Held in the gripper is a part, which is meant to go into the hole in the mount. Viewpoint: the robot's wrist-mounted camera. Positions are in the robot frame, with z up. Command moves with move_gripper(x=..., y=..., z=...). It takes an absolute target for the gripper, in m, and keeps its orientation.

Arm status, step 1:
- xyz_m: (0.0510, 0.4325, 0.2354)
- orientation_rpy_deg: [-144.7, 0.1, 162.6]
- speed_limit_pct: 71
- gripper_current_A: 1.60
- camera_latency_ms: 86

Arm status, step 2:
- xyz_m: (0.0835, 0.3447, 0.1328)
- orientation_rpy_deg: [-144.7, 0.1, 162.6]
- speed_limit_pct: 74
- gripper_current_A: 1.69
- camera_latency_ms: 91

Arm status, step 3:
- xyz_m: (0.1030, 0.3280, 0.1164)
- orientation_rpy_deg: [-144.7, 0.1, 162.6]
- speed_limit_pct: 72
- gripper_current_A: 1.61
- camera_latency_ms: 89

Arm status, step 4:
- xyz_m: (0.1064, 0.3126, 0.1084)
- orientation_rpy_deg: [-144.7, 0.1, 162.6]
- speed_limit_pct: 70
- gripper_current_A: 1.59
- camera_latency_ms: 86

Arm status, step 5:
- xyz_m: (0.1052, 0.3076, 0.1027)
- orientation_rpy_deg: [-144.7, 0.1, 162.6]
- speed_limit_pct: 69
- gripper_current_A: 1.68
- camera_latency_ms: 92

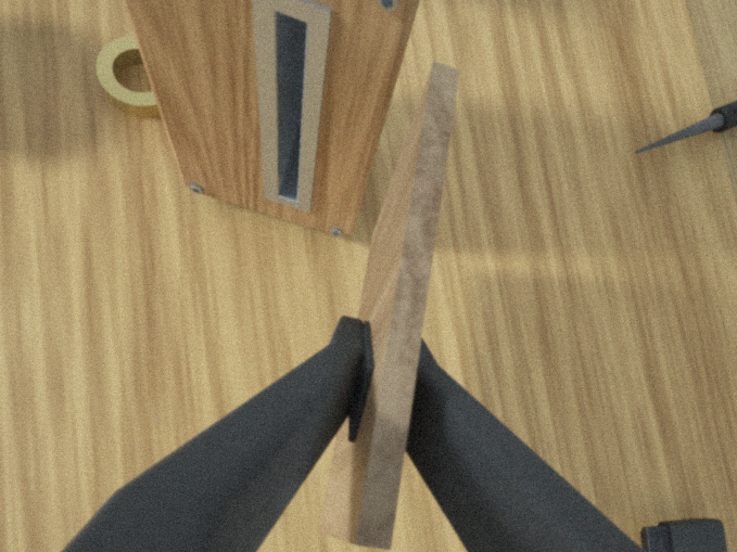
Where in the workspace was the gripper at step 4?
(0.1064, 0.3126, 0.1084)
